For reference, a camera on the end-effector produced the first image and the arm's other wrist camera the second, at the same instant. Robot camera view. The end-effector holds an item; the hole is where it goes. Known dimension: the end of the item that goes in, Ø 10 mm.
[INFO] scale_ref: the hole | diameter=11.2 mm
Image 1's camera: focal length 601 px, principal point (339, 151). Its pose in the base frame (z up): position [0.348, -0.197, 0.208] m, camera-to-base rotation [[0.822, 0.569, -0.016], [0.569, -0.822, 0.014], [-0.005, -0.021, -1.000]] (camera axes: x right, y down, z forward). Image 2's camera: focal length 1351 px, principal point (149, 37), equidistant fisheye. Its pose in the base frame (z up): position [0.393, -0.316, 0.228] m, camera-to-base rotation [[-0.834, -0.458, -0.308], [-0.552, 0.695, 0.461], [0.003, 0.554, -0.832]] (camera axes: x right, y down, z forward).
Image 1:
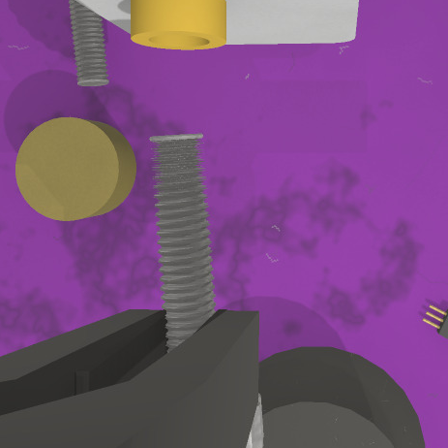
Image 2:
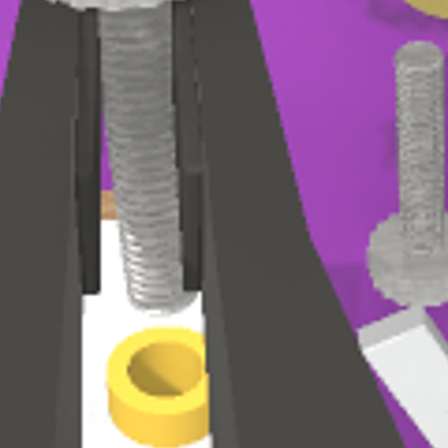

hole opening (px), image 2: (165, 368)
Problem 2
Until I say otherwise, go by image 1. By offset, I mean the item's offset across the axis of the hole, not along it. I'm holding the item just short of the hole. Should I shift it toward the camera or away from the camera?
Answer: I should shift it away from the camera.
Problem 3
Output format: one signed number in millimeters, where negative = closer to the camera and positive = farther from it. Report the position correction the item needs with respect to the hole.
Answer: 2.2
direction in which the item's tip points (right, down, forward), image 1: [-0.07, -1.00, -0.03]
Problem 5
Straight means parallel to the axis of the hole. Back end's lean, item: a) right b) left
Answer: a
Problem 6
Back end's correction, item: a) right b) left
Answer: b
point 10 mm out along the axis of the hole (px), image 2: (164, 321)
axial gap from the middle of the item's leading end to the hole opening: 17.9 mm
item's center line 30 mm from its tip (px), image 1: (188, 296)
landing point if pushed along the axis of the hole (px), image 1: (175, 38)
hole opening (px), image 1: (179, 41)
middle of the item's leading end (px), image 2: (163, 293)
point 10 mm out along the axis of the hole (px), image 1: (180, 93)
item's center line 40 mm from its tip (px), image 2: (136, 38)
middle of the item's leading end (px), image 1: (176, 135)
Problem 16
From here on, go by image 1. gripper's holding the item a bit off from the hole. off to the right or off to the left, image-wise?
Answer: to the left
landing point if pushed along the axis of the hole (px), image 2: (166, 380)
